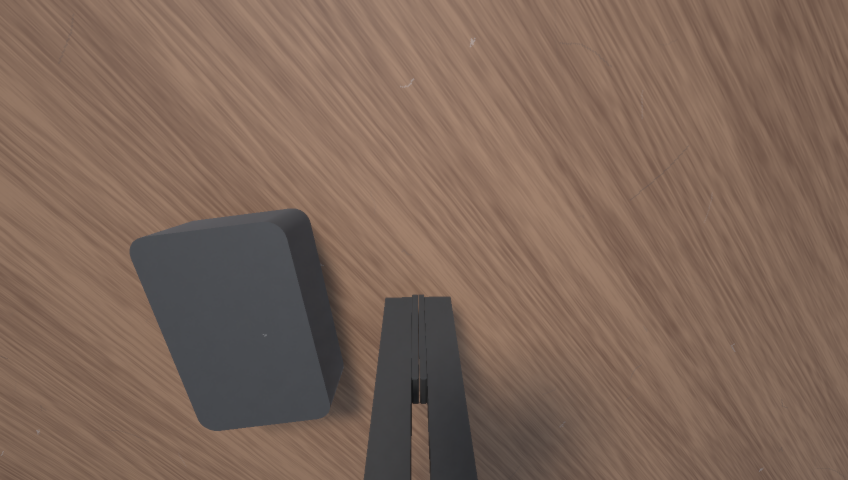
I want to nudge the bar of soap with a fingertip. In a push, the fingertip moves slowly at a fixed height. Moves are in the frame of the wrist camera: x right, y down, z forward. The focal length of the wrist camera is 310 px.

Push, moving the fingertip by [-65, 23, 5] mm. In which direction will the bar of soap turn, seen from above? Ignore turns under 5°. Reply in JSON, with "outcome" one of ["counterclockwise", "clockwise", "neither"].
{"outcome": "clockwise"}

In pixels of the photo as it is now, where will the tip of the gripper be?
[259, 361]

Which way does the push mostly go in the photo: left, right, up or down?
left

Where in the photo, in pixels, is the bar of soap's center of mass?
[255, 319]

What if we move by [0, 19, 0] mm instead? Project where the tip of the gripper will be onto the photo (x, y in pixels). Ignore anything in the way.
[418, 355]

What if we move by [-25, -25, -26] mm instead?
[335, 243]

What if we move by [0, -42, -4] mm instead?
[417, 196]

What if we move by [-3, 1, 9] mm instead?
[412, 303]

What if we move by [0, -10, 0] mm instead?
[418, 279]

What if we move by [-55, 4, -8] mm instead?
[268, 322]
